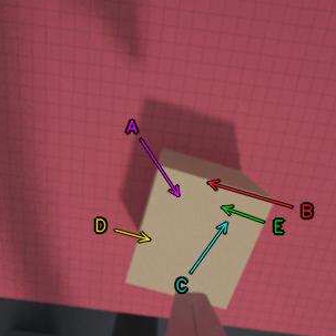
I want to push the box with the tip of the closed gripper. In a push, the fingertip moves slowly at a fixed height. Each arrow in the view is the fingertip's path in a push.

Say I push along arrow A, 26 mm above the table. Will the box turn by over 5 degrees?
Yes
